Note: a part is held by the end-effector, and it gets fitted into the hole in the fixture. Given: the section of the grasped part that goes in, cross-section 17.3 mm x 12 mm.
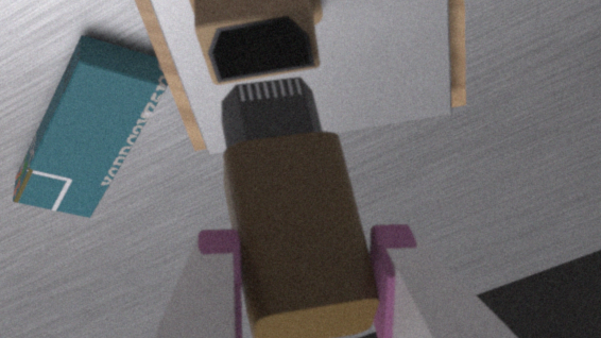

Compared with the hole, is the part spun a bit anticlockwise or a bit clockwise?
clockwise
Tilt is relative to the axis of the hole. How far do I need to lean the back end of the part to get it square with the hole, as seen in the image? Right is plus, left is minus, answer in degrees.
-6°
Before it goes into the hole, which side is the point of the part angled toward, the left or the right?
It's angled toward the left.
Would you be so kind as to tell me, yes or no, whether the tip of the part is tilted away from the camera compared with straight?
No
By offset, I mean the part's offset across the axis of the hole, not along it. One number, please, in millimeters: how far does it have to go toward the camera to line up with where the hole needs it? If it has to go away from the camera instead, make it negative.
+3 mm
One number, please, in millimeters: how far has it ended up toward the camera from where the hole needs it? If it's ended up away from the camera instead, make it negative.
-3 mm
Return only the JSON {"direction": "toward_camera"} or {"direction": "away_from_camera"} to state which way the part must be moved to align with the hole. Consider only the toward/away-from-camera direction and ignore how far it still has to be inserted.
{"direction": "toward_camera"}
